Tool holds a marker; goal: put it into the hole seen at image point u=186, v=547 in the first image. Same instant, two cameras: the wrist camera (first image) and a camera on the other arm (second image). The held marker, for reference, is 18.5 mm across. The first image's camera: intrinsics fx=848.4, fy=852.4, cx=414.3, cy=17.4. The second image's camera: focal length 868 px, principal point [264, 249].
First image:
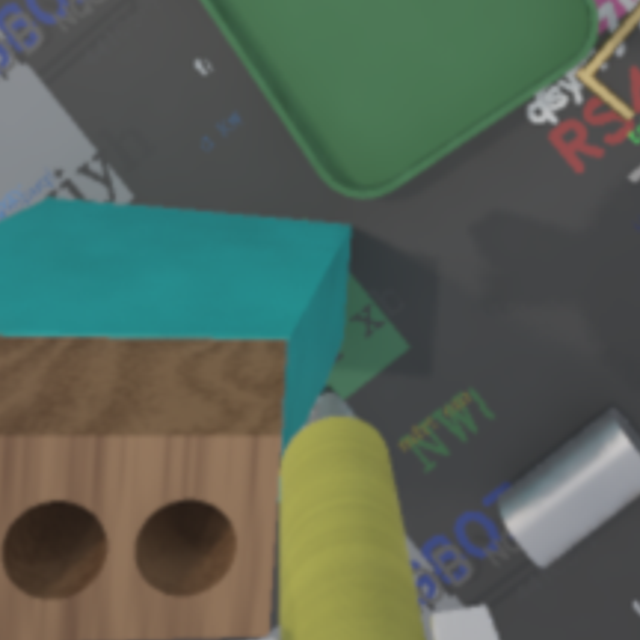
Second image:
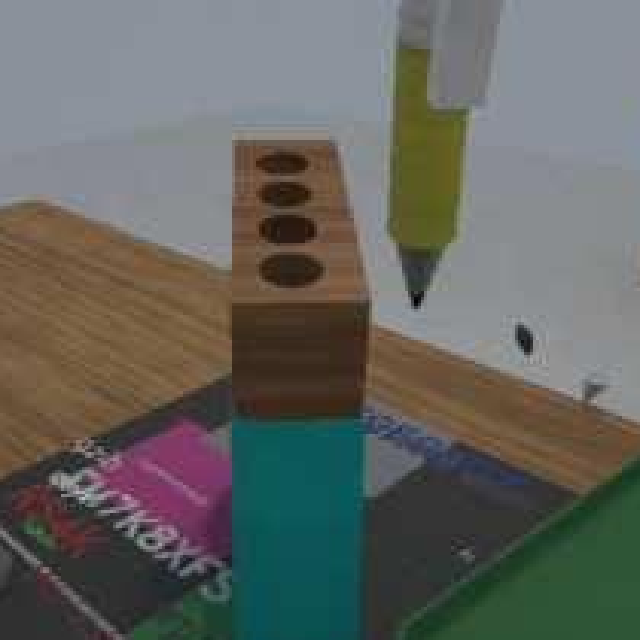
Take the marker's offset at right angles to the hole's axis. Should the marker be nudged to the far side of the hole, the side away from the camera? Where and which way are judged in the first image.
Yes
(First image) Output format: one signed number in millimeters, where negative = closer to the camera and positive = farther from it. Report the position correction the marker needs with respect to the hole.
35.4
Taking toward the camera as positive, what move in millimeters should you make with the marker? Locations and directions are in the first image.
-35.4 mm
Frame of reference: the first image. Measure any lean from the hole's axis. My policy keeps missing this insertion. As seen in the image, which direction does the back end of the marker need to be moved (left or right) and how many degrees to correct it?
Left, 2 degrees
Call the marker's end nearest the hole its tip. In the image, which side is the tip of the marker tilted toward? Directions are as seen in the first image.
Left
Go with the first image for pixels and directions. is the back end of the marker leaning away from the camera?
yes
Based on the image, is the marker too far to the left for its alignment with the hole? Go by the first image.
No
